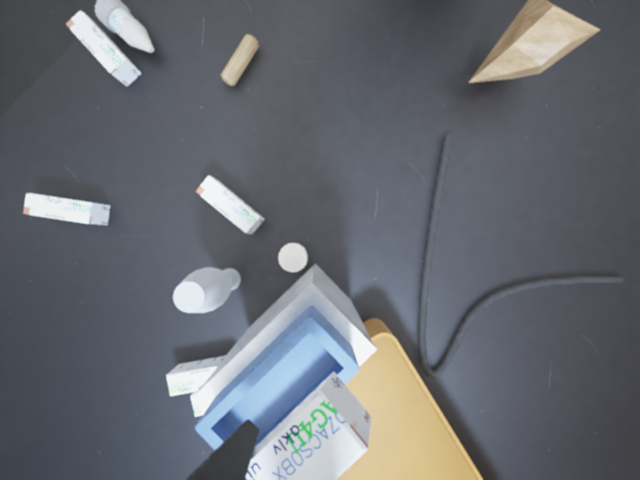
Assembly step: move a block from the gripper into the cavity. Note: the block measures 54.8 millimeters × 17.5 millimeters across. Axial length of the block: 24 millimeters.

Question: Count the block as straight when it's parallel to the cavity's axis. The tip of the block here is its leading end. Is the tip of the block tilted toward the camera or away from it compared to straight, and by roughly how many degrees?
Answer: Away from the camera, 9°
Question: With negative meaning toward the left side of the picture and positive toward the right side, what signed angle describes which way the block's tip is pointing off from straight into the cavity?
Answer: +14°
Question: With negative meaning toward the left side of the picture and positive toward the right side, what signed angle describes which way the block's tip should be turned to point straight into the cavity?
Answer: -14°
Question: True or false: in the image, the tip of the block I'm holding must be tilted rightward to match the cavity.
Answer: False
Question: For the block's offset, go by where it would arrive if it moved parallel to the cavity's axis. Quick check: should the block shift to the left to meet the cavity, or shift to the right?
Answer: It should shift to the left.
